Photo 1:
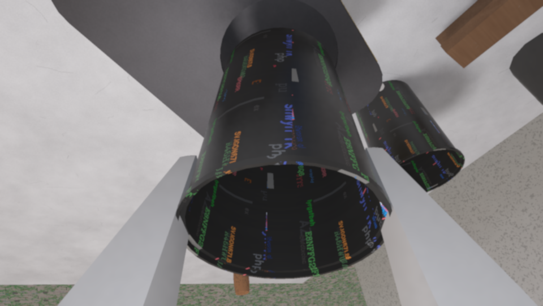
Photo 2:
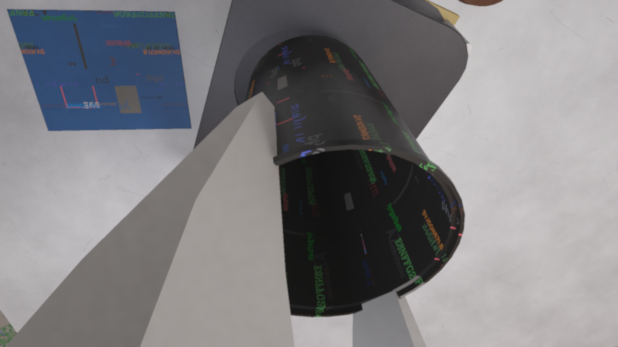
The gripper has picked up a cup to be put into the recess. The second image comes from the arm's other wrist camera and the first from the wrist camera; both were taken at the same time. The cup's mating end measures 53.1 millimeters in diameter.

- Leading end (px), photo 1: [279, 80]
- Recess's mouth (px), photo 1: [279, 60]
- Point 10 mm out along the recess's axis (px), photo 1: [279, 69]
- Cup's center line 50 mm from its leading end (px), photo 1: [281, 155]
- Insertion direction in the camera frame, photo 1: [-0.02, -0.64, 0.76]
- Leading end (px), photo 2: [310, 97]
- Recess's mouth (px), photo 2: [298, 93]
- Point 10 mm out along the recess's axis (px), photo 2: [298, 104]
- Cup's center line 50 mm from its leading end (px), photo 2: [323, 169]
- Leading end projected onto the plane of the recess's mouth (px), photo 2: [310, 86]
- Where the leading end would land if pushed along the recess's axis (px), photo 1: [279, 72]
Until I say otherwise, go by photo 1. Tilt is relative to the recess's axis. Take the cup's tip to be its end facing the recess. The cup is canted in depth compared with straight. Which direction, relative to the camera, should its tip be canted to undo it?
Away from the camera
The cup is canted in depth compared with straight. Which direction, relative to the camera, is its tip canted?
Toward the camera
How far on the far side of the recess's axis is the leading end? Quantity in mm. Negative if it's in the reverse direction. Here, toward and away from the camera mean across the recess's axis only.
6
